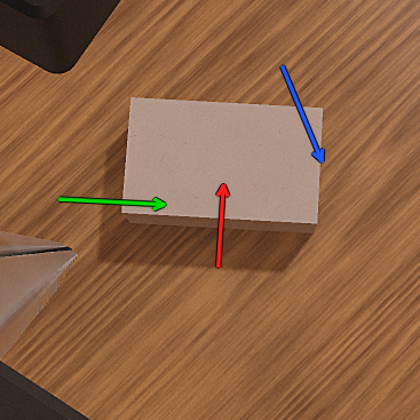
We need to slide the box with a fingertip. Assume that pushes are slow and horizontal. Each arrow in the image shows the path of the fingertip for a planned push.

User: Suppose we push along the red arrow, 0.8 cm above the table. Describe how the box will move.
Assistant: It slides along with almost no turn.
